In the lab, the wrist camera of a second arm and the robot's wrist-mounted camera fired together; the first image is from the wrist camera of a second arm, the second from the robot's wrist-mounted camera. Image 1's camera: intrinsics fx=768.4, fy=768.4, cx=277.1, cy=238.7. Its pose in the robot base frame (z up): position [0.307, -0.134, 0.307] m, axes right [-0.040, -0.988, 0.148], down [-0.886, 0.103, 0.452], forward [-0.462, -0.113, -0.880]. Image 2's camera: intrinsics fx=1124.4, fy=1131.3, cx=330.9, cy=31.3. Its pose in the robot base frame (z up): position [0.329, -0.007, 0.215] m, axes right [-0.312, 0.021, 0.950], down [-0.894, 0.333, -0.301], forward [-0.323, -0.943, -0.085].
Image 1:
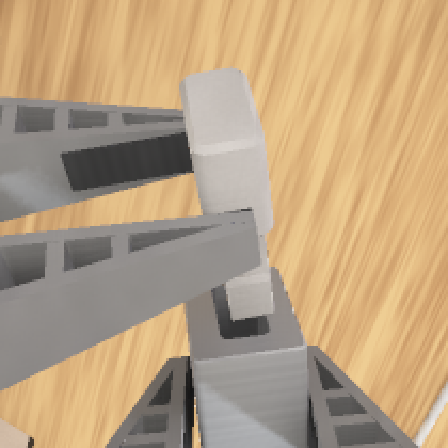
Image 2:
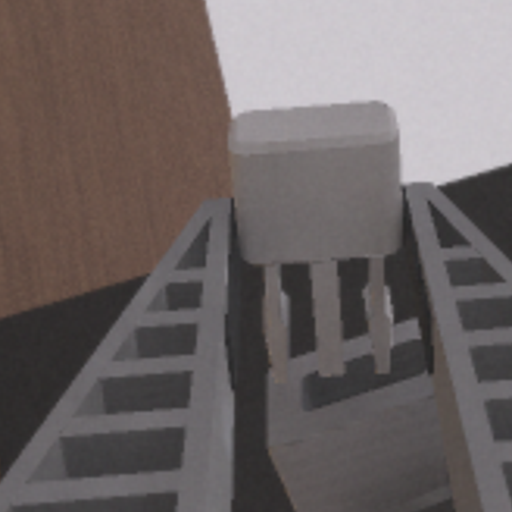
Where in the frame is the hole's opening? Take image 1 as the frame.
(239, 308)
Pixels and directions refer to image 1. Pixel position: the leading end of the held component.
(246, 284)
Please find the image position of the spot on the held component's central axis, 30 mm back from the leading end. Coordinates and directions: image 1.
(225, 149)
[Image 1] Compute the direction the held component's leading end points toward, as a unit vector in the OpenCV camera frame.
[0.08, 0.73, 0.67]
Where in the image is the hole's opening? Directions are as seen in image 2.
(362, 374)
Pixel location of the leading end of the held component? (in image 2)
(331, 359)
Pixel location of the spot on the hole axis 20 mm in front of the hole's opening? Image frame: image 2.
(314, 257)
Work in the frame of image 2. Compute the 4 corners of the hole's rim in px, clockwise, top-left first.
(300, 376), (421, 336), (428, 372), (301, 414)
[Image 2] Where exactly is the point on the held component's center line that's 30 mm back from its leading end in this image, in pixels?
(316, 177)
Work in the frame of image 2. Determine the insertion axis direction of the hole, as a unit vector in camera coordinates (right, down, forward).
[0.33, 0.89, 0.32]
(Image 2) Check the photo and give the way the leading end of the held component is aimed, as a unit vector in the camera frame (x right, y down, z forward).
[0.06, 0.91, 0.41]
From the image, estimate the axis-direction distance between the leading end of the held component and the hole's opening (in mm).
2.6 mm
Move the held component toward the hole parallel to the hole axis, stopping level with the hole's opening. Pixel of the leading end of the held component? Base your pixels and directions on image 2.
(336, 374)
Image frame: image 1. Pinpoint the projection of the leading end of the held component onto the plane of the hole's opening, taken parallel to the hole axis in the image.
(247, 296)
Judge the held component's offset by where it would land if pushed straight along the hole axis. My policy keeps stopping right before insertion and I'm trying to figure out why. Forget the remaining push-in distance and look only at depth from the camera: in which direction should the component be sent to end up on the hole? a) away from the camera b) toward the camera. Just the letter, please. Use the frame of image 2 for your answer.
b
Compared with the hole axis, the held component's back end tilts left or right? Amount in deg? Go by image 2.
Right, 14.5°
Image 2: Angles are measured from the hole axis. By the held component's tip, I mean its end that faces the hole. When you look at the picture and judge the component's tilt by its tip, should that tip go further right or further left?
The tip should go further right.
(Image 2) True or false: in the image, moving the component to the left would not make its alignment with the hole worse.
False
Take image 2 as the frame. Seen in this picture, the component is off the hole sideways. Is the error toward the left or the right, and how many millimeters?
Toward the left, 3.4 mm
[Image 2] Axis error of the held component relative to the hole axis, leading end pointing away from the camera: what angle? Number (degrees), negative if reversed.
7.8
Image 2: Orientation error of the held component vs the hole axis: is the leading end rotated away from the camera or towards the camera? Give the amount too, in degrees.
Away, 7.8°
